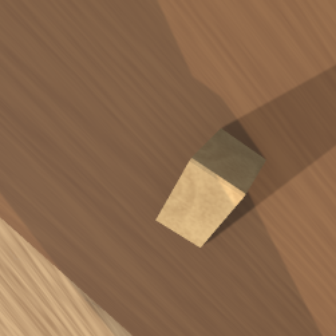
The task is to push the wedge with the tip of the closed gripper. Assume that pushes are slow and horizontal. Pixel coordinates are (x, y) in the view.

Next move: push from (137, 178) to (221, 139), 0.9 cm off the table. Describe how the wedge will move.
It slides, and turns clockwise by about 25° (seen from above).

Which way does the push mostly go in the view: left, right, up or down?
right
